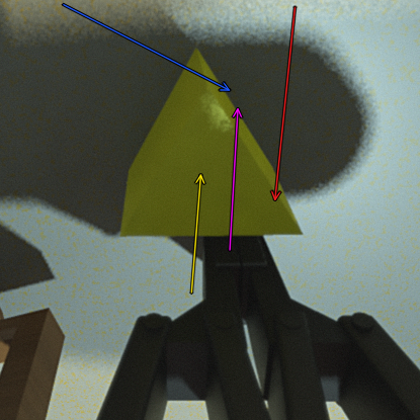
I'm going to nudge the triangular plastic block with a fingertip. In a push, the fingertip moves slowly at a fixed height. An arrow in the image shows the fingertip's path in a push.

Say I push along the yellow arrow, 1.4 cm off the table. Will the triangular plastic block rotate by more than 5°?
No.
